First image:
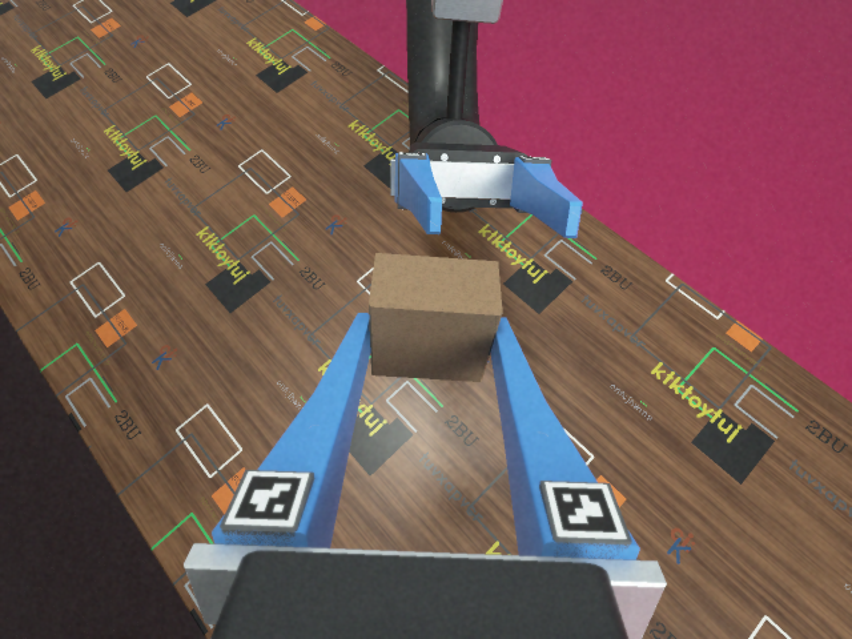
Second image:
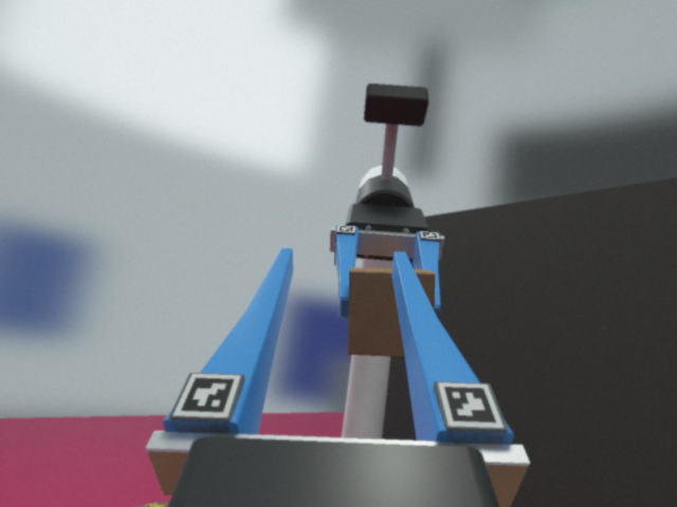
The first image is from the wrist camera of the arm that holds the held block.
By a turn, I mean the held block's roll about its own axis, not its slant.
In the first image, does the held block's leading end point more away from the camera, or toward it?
away
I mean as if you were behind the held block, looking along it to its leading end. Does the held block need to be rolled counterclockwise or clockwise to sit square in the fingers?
counterclockwise
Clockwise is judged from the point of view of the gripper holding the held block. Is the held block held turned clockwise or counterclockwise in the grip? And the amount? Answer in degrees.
3° clockwise
